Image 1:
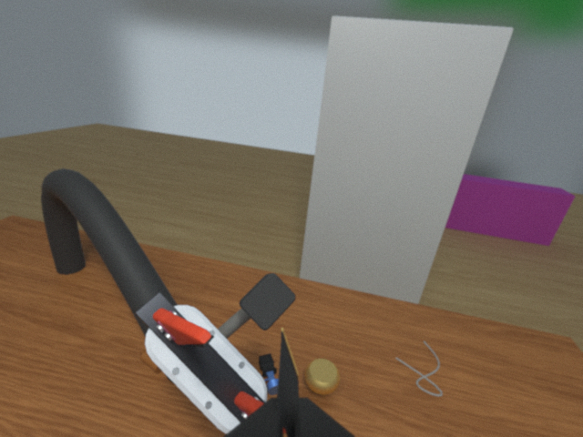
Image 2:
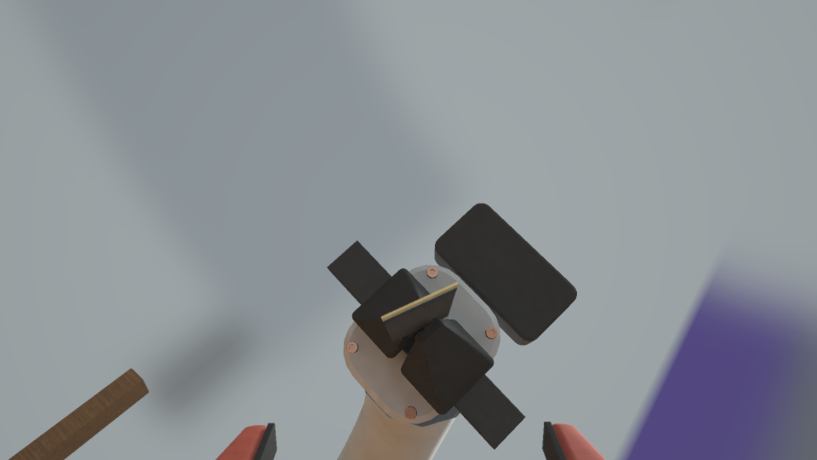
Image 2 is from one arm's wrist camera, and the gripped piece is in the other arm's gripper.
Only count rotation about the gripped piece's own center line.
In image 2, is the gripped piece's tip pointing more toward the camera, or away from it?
Toward

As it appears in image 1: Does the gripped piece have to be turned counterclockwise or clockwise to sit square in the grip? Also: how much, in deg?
19 deg clockwise
